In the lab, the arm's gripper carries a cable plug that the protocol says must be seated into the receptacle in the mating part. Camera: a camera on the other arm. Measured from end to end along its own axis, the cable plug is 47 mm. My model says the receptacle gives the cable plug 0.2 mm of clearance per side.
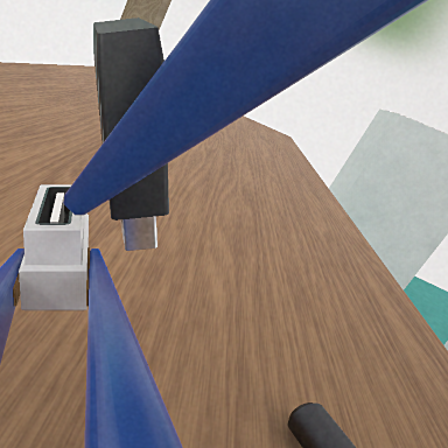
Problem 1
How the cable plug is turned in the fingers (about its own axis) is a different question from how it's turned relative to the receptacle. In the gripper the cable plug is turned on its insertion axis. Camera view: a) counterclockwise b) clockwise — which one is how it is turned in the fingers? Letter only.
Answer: a
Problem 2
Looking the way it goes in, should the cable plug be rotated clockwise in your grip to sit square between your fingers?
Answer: Yes
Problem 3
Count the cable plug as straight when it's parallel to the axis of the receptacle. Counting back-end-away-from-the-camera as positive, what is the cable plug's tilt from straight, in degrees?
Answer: -5 degrees
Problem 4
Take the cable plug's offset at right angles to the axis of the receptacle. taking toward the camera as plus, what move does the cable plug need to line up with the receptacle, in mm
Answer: -17.3 mm
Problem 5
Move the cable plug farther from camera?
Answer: Yes
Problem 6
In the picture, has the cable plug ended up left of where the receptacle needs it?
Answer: No
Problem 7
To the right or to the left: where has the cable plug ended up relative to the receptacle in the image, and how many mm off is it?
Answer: To the right, 21.0 mm
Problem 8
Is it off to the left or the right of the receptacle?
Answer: right
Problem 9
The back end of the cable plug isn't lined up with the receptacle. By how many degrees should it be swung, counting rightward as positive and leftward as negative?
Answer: +6°
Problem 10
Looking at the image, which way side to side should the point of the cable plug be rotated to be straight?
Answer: Left
